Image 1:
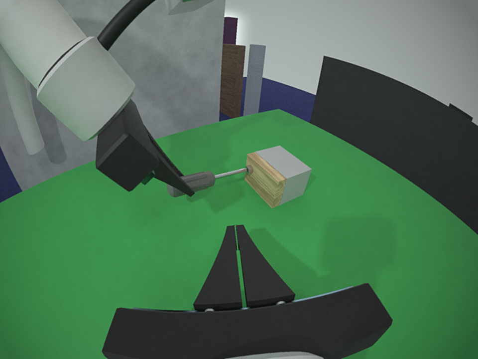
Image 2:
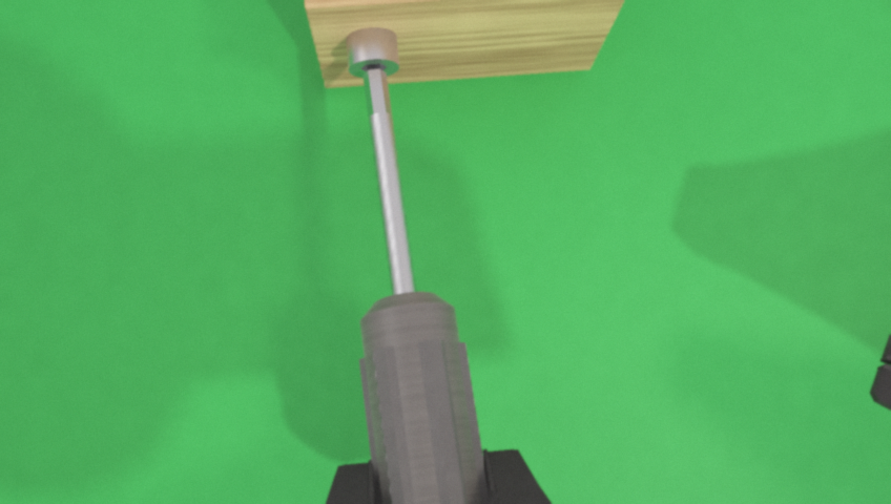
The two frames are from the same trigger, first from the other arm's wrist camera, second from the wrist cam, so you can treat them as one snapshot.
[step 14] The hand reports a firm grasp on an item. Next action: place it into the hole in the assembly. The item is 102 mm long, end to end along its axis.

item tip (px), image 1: (245, 169)
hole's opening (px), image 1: (246, 170)
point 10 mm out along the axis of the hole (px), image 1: (240, 172)
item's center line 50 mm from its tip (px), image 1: (211, 178)
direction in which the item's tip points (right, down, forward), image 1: [0.81, -0.22, 0.54]
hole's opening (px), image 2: (373, 69)
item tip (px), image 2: (374, 73)
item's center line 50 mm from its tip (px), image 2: (406, 309)
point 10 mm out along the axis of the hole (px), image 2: (377, 115)
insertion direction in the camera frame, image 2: [-0.09, -0.98, 0.18]
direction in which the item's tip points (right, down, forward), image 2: [-0.14, -0.95, 0.27]
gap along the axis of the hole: 1.4 mm
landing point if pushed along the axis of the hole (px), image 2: (373, 66)
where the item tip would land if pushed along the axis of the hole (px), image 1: (246, 169)
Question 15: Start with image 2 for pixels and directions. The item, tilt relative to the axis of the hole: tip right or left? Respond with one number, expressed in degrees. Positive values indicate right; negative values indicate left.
-3.0
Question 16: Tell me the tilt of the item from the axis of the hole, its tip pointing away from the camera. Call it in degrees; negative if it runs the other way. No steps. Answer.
+5.8
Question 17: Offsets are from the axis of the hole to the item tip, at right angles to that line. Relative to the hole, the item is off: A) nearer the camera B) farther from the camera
A
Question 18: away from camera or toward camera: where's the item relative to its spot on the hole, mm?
toward camera, 1.2 mm
